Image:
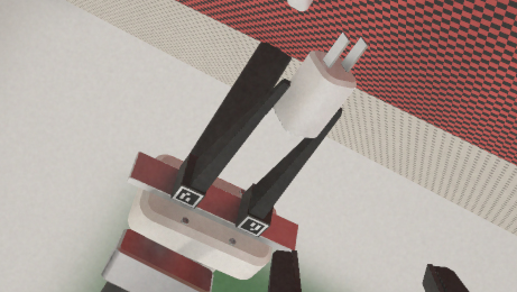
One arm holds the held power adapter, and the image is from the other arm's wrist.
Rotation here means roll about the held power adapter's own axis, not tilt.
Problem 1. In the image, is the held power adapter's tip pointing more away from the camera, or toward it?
toward

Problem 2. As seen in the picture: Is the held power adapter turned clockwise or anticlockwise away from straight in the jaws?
anticlockwise

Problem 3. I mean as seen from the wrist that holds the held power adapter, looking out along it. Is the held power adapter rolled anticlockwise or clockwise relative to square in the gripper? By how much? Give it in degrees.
28.3° clockwise
